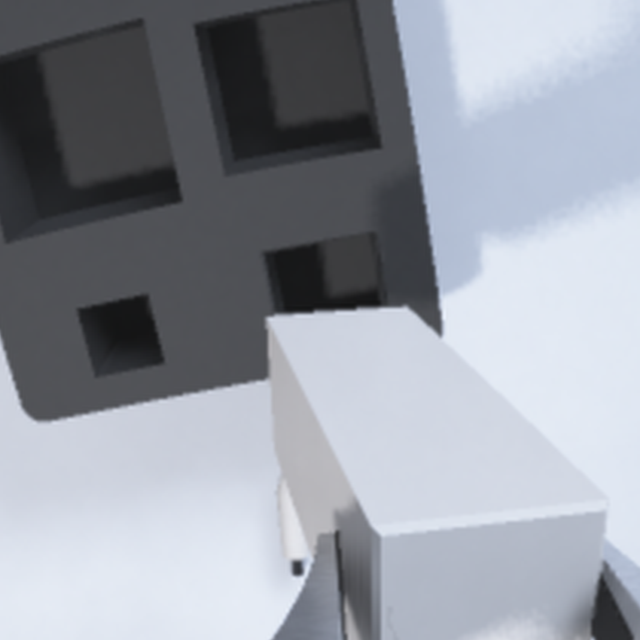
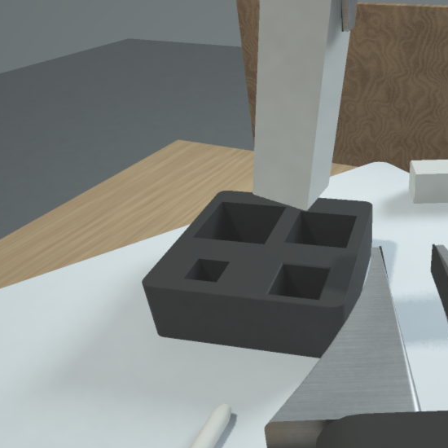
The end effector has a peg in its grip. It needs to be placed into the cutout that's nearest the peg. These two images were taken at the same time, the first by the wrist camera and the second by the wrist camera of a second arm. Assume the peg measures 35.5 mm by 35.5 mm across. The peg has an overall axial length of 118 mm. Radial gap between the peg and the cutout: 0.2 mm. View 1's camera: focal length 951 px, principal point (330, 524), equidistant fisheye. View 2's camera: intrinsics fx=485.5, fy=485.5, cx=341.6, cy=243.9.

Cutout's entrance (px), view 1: (328, 296)
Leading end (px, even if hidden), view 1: (338, 377)
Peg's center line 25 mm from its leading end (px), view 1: (359, 410)
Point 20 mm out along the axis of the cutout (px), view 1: (329, 312)
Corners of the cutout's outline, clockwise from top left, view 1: (263, 253), (373, 234), (390, 338), (284, 356)
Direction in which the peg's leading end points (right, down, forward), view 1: [-0.18, -0.44, 0.88]
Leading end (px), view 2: (291, 191)
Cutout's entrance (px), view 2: (299, 280)
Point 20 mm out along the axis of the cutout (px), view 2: (297, 256)
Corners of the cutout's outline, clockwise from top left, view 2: (282, 262), (329, 267), (318, 299), (267, 293)
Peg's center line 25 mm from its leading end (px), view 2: (295, 154)
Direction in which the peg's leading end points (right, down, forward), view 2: [-0.14, 0.81, 0.57]
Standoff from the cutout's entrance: 72 mm
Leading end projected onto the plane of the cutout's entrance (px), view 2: (299, 282)
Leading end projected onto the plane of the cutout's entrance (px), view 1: (330, 304)
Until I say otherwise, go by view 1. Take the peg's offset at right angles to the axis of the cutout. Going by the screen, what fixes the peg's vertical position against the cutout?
Bring it higher
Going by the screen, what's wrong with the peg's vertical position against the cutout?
It's low
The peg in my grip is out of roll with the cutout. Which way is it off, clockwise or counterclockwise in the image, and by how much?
Clockwise, by 8.4°.
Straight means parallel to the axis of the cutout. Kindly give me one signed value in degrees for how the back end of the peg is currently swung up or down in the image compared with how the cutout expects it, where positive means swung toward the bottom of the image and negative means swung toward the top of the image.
-1.6°
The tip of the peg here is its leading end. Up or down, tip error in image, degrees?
Down 1.6°
